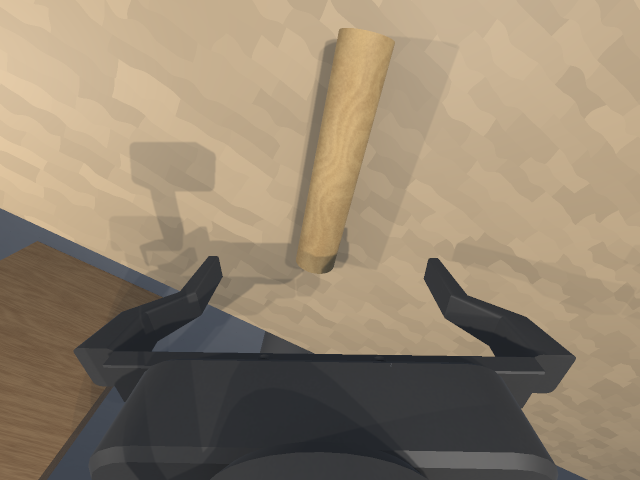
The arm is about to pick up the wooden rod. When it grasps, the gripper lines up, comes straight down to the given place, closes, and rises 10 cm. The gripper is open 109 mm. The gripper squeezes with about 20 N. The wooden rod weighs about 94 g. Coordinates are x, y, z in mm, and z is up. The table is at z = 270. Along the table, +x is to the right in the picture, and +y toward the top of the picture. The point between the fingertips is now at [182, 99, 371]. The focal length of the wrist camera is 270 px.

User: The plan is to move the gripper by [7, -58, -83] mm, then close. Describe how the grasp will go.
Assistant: A finger catches its edge, and pushes it aside.

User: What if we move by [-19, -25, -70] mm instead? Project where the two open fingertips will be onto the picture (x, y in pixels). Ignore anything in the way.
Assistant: [231, 242] and [366, 243]

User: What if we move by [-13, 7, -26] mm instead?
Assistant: [212, 232] and [392, 234]

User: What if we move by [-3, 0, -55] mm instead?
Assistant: [242, 223] and [396, 224]

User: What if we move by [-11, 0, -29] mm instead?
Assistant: [219, 240] and [393, 242]

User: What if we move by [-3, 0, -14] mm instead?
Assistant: [223, 253] and [412, 255]

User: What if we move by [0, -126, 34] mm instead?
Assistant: [237, 457] and [405, 460]

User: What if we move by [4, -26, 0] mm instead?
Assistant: [236, 304] and [424, 306]

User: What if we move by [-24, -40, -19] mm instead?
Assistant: [205, 300] and [369, 302]
